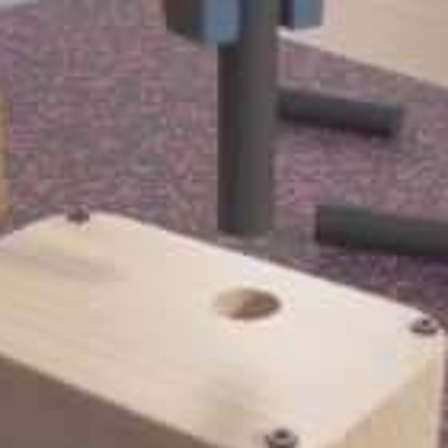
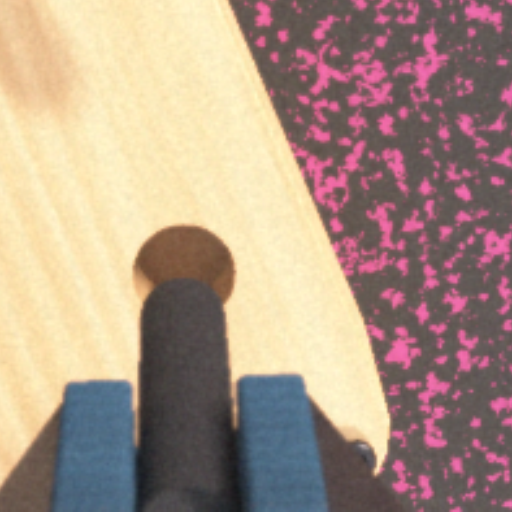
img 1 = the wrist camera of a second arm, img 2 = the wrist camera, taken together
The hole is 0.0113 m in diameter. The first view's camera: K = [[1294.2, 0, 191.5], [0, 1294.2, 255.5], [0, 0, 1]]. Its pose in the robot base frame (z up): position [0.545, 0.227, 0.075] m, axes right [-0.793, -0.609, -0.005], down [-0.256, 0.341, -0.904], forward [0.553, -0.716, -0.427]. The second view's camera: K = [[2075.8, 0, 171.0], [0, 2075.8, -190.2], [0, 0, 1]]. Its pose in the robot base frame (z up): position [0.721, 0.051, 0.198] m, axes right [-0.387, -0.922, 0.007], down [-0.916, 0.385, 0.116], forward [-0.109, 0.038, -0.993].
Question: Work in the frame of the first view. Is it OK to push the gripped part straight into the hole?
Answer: Yes. It's lined up and straight, so slide it straight in.
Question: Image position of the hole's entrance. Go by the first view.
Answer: [246, 304]
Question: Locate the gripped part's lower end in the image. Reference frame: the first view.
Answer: [245, 226]
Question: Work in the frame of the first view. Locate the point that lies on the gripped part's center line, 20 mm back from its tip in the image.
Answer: [247, 102]
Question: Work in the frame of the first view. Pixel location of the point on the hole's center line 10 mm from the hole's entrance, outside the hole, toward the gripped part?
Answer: [247, 247]
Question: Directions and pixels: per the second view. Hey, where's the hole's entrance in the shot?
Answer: [184, 274]
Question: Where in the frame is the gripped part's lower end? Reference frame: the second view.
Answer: [182, 319]
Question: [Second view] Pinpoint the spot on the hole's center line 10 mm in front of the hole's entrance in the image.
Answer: [185, 306]
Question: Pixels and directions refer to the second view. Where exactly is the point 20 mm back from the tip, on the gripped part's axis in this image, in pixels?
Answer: [185, 397]
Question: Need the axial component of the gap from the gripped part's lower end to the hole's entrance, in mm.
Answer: 13.6
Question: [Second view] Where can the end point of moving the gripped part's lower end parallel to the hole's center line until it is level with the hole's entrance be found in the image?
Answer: [181, 274]
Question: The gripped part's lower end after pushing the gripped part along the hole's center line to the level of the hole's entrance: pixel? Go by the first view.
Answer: [244, 304]
